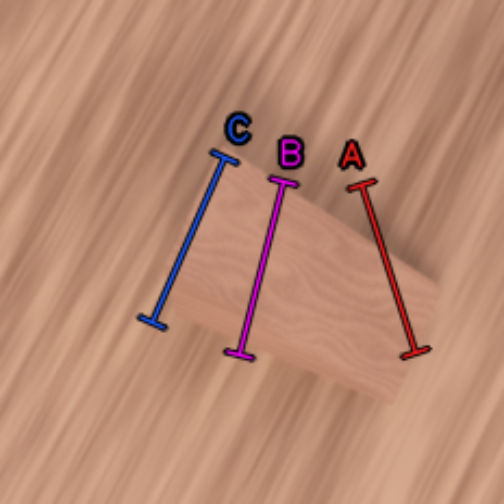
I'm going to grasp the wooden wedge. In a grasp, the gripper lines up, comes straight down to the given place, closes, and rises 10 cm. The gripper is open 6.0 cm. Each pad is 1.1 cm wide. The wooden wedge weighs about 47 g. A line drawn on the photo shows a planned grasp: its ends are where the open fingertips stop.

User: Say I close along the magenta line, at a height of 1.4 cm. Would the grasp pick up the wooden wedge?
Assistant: Yes
